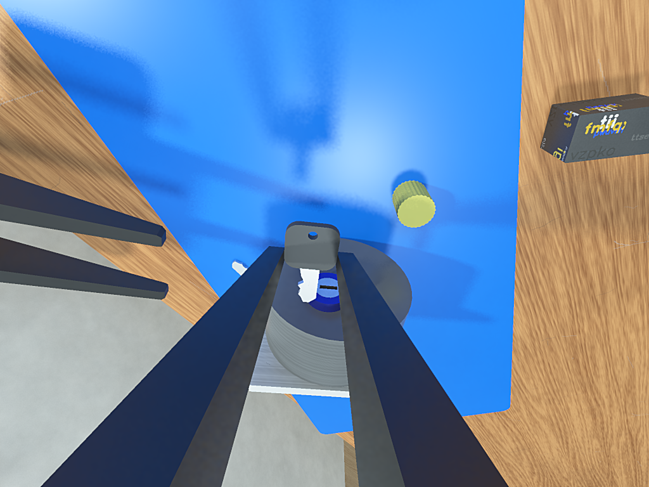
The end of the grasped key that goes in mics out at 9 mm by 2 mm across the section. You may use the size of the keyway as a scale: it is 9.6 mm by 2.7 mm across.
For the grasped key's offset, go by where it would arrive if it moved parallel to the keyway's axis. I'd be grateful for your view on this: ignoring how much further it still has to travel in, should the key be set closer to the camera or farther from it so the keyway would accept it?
farther

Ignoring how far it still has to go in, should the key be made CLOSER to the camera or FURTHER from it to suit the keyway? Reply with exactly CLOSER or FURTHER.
FURTHER

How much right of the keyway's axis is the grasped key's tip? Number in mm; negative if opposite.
-10.7

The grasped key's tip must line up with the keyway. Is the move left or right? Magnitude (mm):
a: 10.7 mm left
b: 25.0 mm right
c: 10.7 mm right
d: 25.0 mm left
c

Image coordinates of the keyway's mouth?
(328, 287)

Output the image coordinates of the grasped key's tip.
(305, 300)

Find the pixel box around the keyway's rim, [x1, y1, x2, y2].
[319, 285, 337, 289]

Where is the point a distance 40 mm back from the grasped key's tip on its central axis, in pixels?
(313, 231)

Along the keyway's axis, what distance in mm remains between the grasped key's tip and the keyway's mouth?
6.7 mm

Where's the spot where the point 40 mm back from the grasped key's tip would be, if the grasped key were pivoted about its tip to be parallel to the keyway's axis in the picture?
(311, 231)

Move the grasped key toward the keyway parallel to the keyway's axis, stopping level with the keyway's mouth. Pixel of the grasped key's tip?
(305, 309)
